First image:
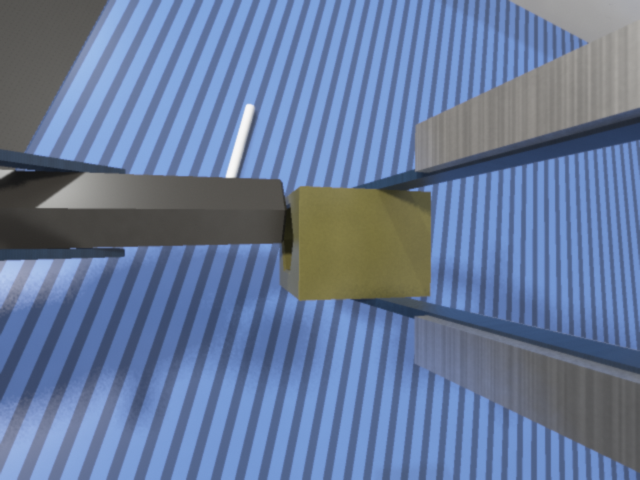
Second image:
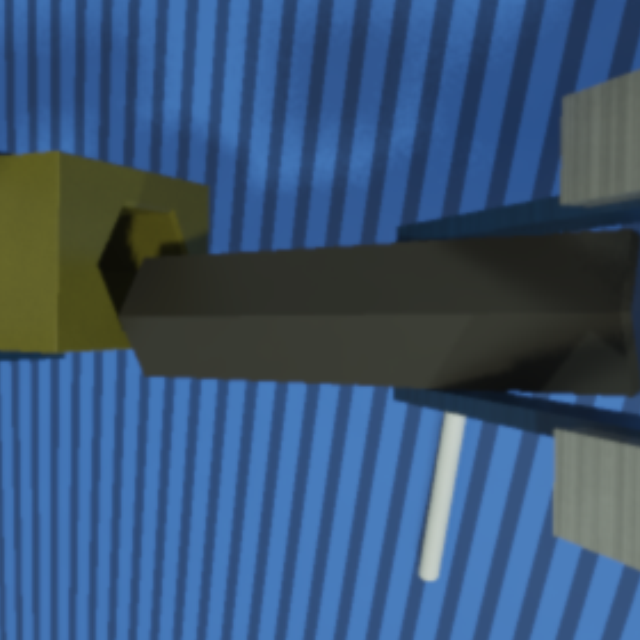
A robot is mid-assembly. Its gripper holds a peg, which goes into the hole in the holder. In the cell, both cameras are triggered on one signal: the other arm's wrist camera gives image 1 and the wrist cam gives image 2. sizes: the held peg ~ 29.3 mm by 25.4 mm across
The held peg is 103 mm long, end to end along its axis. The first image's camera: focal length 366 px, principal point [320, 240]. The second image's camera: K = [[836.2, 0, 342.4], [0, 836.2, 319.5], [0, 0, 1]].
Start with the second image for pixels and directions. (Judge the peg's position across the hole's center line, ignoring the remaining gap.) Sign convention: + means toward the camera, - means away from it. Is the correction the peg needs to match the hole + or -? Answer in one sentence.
The correction is +.
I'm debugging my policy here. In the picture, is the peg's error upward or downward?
Downward
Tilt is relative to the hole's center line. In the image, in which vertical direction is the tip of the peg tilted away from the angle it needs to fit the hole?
Down
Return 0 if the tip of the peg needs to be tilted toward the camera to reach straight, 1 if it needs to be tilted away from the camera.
0
